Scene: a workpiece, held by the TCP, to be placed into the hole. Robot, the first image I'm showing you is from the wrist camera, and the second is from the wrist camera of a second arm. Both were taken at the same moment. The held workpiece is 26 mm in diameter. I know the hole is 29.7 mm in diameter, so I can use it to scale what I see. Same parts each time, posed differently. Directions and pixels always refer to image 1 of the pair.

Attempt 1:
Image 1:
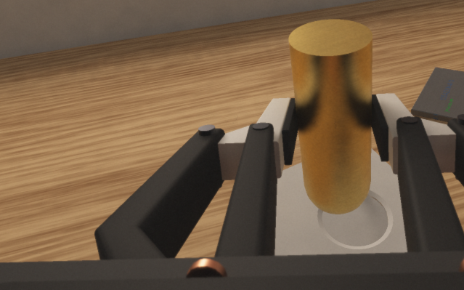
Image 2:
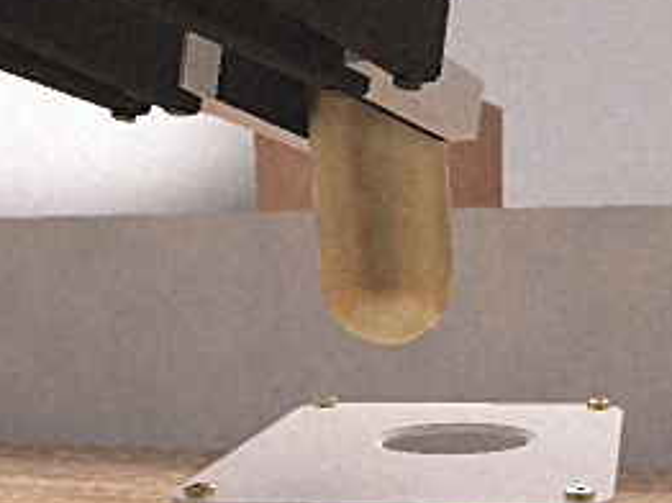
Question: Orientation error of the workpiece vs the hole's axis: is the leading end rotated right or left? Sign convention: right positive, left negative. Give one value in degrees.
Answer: +3
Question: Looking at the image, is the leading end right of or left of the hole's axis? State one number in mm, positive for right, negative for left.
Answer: -7
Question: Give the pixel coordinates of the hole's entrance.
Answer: [354, 215]

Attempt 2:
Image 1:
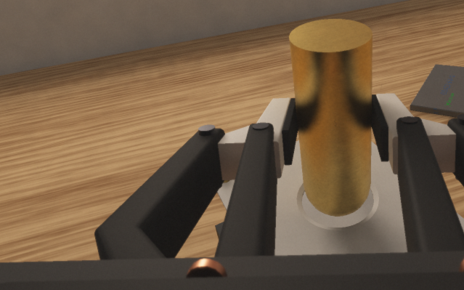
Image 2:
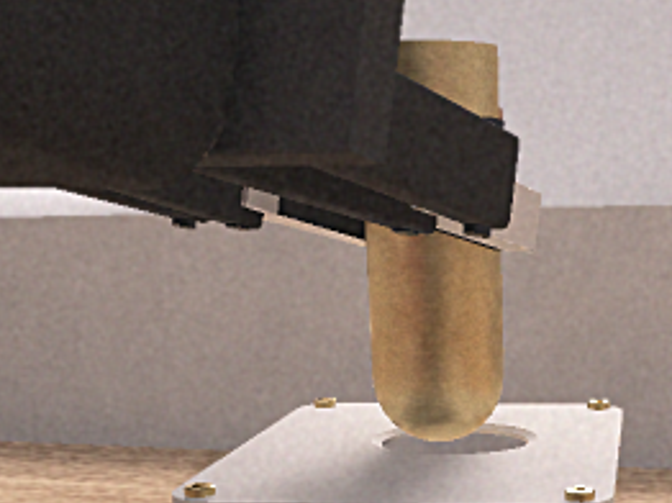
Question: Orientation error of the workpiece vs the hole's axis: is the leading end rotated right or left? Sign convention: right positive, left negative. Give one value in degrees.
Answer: 0
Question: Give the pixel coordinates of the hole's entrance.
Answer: [337, 196]

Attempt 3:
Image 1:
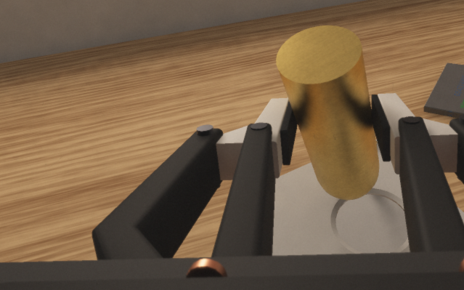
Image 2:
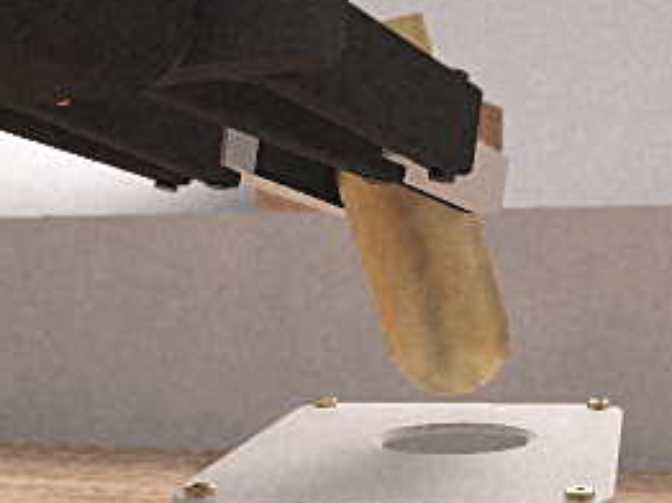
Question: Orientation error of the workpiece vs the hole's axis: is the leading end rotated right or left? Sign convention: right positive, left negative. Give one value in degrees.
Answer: +7
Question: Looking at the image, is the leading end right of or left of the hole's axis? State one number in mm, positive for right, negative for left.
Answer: -9
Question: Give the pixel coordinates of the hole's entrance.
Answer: [372, 220]

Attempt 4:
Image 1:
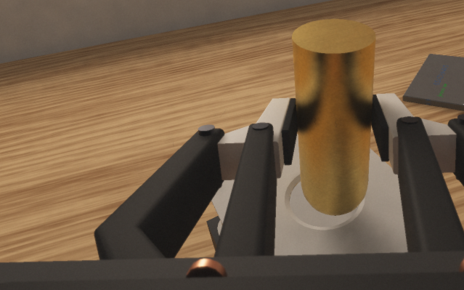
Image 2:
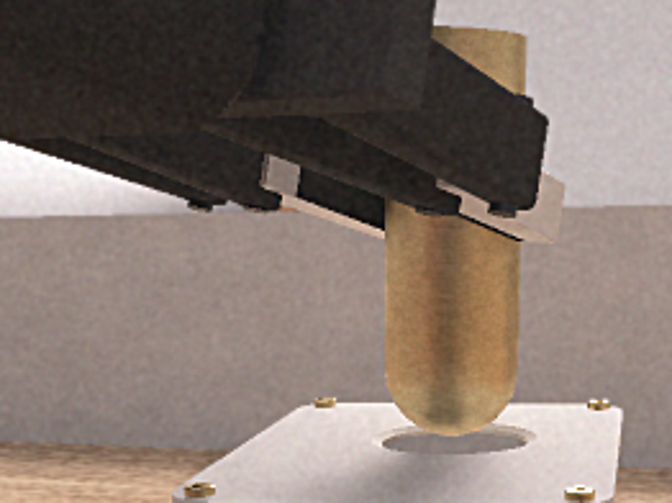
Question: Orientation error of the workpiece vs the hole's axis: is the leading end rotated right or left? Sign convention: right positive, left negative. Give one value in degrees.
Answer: -2
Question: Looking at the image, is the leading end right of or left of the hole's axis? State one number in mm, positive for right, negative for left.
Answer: +4
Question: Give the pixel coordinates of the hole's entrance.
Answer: [324, 195]

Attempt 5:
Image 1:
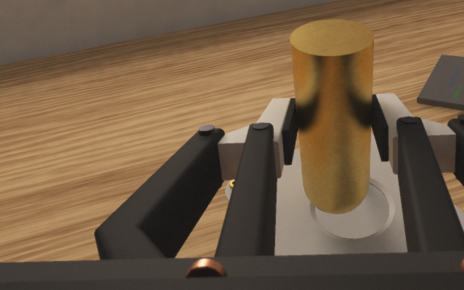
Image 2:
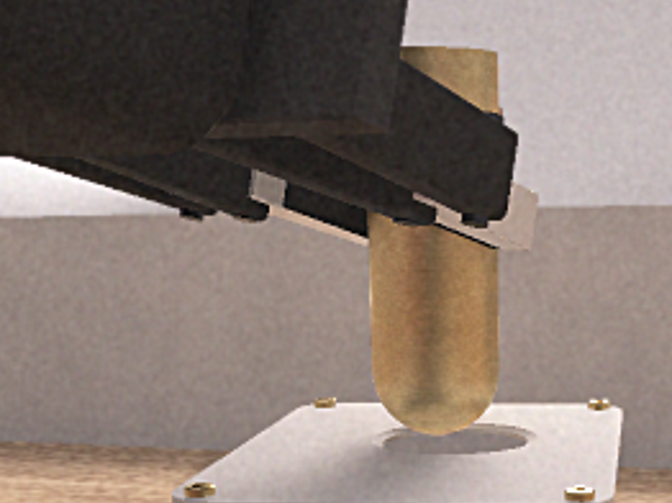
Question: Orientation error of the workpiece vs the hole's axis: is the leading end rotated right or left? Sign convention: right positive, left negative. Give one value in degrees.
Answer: -1
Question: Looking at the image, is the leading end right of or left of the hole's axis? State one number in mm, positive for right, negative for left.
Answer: -6
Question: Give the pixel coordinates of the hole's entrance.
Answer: [351, 204]

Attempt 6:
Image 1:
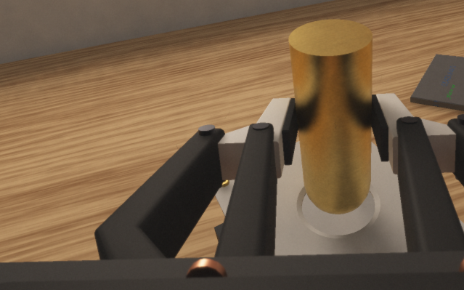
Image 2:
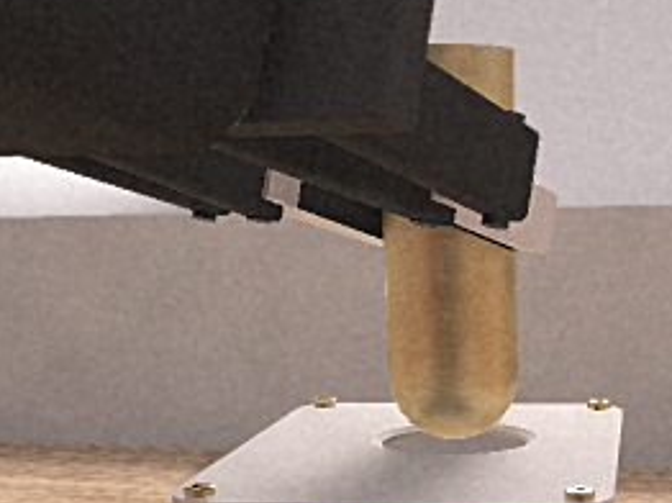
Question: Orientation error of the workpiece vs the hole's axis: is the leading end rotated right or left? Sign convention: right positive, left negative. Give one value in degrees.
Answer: 0
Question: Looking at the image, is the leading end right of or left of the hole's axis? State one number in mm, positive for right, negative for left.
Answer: 0
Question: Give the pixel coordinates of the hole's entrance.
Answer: [338, 202]
